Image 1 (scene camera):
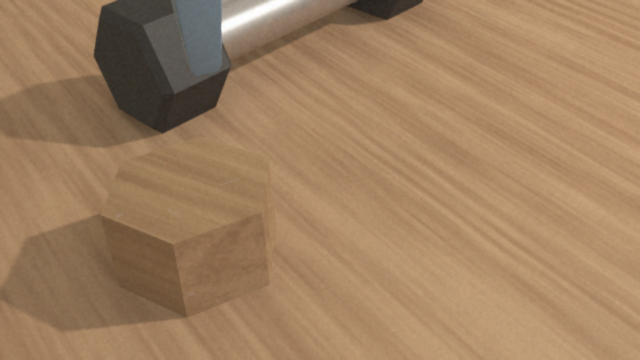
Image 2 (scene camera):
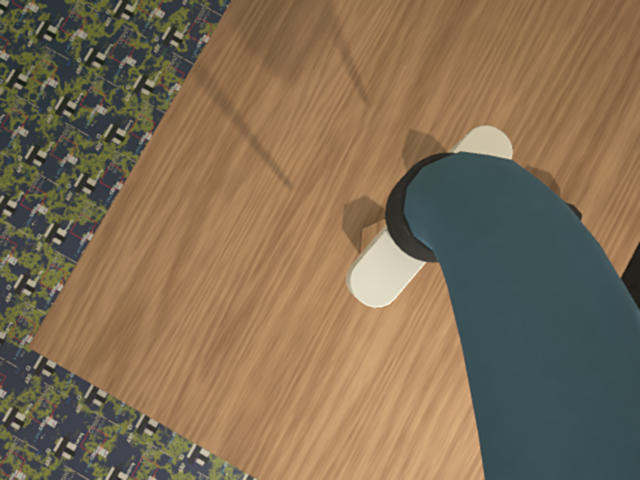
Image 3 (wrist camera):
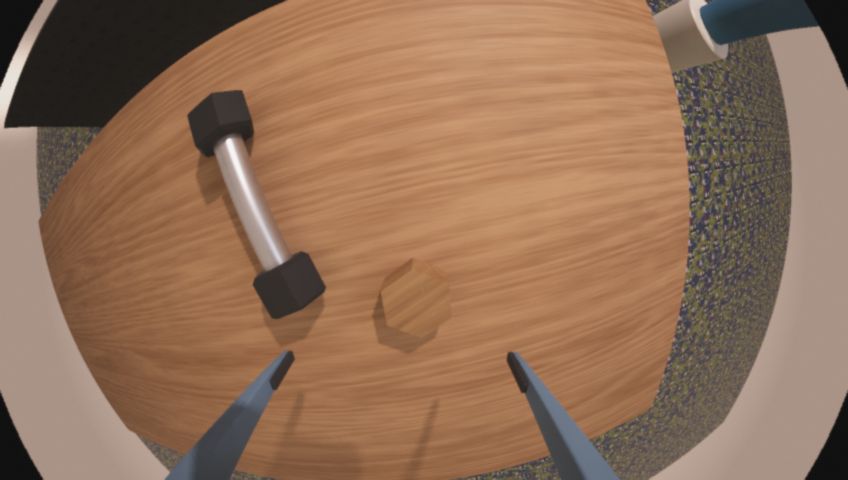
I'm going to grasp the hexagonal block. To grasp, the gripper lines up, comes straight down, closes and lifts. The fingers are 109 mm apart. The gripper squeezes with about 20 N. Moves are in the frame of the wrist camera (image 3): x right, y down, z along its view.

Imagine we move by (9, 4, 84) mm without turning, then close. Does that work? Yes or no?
No
